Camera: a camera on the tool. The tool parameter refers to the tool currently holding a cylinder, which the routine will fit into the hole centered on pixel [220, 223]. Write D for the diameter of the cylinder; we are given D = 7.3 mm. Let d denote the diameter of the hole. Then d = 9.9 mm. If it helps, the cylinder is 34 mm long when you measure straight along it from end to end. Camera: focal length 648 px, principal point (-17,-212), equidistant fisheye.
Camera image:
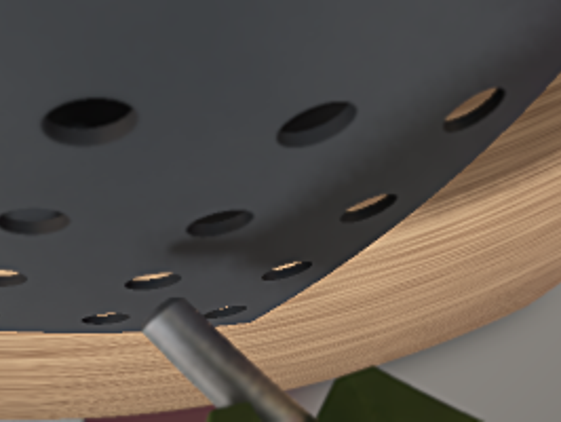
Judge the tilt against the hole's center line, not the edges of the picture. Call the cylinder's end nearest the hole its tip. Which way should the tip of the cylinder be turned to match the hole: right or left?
Right
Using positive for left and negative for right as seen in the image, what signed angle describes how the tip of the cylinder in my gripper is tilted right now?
35°
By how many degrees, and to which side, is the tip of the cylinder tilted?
35° to the left
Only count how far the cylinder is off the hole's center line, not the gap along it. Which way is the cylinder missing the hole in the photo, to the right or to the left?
It's missing it to the left.
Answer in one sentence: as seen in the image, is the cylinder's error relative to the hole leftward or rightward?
Its error is leftward.
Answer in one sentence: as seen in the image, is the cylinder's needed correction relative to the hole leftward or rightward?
Its needed correction is rightward.
